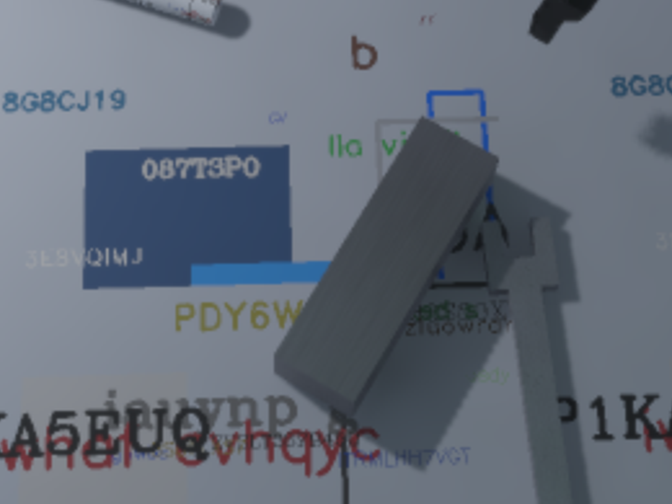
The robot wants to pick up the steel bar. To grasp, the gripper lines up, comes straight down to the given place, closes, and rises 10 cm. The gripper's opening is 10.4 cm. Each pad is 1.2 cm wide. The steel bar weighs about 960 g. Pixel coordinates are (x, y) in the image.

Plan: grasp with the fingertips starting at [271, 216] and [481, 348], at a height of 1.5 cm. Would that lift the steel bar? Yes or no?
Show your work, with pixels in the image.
Way in: clear.
The fingers overlap it by 1.2 cm from their tips.
Width at the pads: 3.7 cm
Once gripped, the pads press on it head-on.
Weight: about 960 g
Center of mass: [387, 264], 0.9 cm horizontally from the middle of where it's gripped
The pads can hold that.
Answer: Yes
